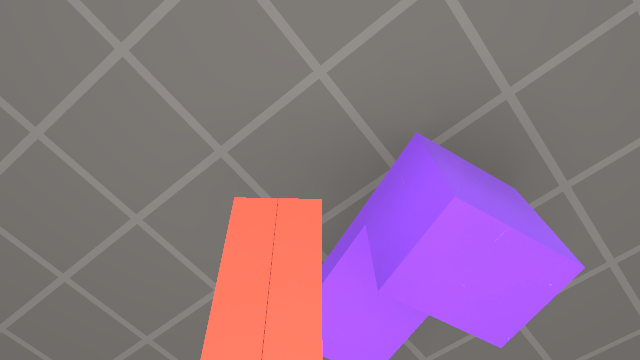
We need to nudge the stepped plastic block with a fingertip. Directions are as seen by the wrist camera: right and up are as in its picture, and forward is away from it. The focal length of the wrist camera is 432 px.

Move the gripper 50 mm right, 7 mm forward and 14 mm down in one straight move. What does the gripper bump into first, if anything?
The stepped plastic block

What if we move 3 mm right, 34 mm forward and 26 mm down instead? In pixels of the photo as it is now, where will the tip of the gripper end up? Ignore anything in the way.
[295, 274]

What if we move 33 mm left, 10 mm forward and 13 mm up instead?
[184, 172]
